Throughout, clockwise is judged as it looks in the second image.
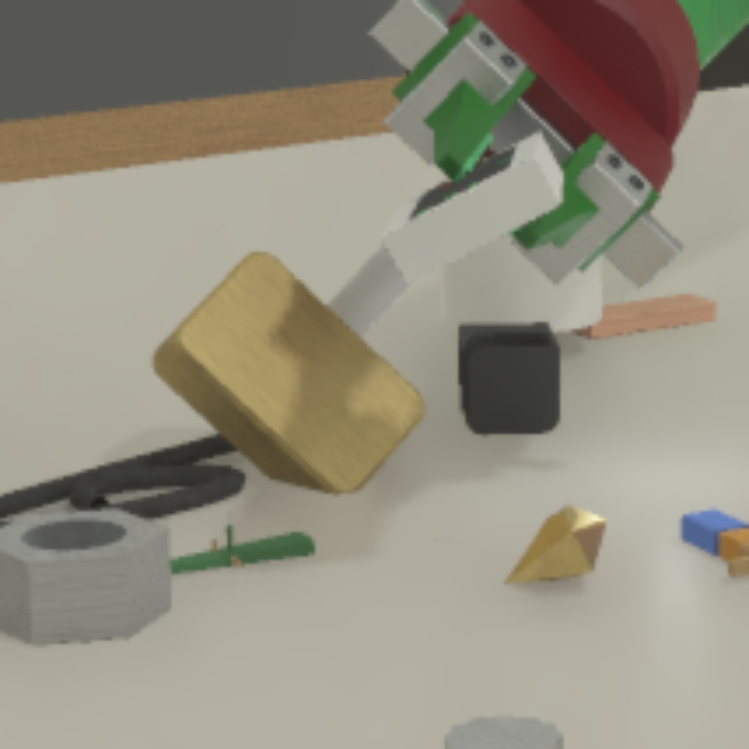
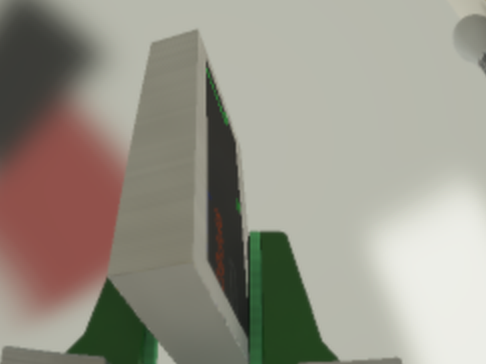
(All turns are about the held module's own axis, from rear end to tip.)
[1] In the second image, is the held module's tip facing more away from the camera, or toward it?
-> Away
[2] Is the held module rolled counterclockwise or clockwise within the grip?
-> Counterclockwise
